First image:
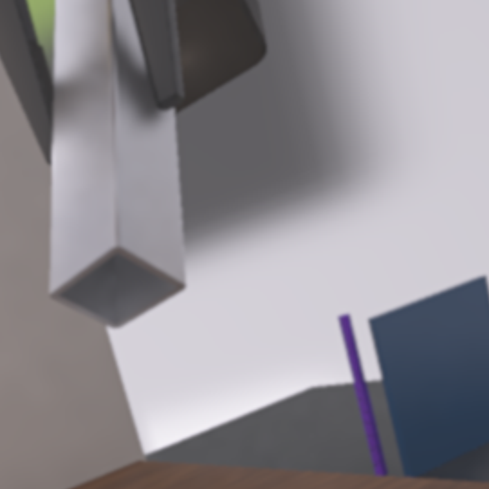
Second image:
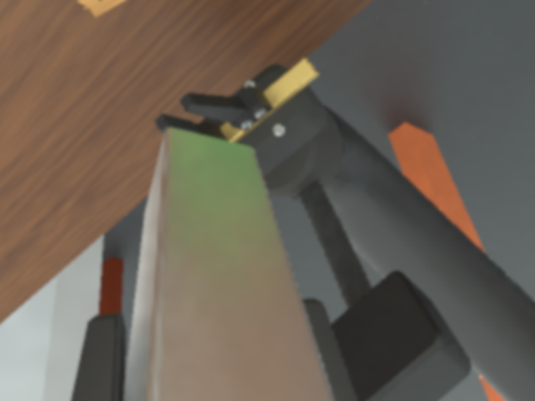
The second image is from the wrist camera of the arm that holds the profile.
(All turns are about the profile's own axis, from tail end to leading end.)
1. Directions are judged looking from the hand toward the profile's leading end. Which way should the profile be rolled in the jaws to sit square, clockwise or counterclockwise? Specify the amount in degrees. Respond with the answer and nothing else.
counterclockwise, 18°
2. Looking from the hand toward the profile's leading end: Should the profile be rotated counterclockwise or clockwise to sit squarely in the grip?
counterclockwise
